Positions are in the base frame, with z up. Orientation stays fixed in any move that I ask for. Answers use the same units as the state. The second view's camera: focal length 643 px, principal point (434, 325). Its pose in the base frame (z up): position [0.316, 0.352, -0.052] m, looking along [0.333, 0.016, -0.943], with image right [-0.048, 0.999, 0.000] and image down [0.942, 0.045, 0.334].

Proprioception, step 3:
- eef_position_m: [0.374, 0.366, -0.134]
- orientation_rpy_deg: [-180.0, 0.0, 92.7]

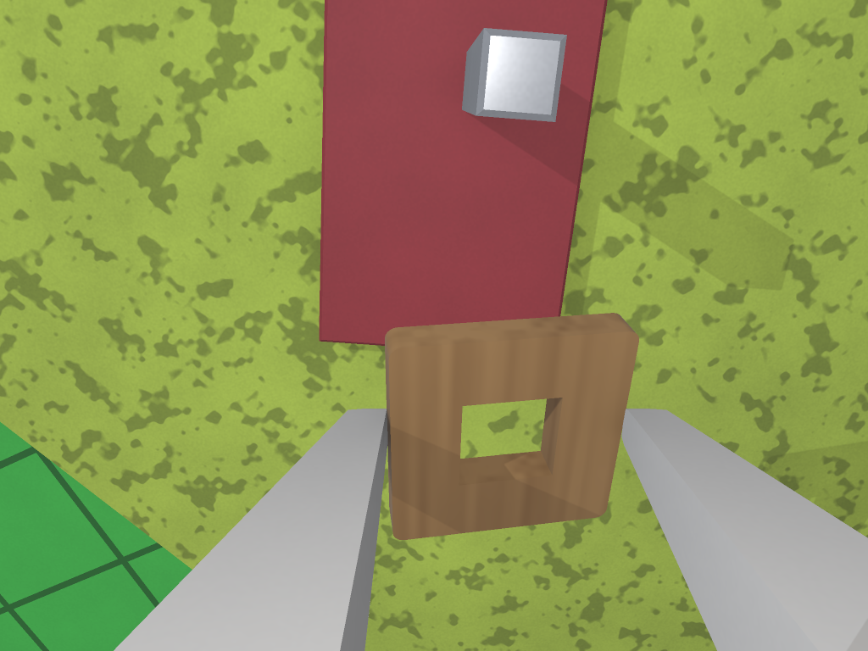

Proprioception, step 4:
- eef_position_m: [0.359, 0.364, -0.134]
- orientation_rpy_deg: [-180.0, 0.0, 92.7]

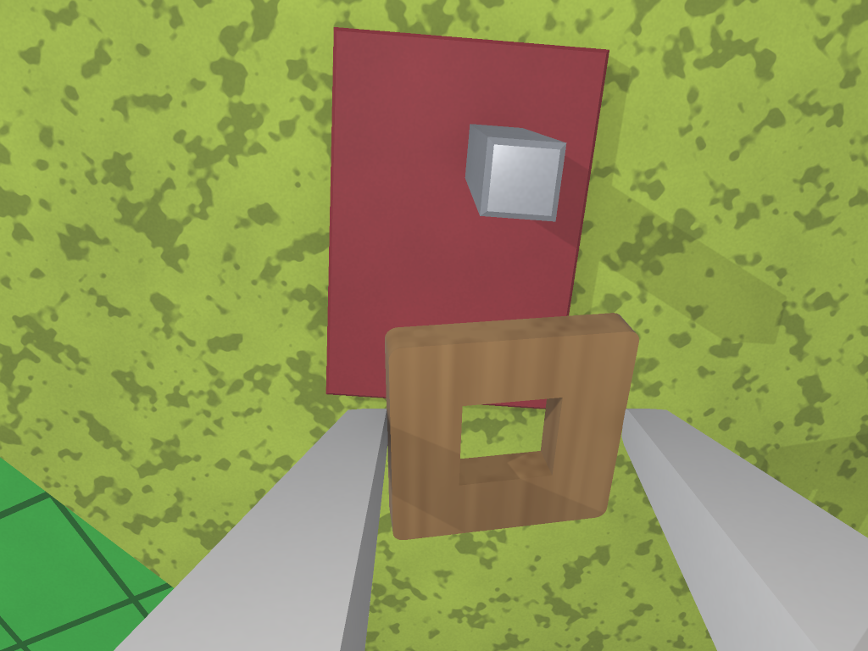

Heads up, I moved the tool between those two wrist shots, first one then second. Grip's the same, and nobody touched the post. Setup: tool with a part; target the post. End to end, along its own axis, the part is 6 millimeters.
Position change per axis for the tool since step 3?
[-0.015, -0.002, 0.000]
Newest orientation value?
[-180.0, 0.0, 92.7]
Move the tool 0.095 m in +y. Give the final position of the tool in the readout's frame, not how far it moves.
[0.359, 0.459, -0.134]
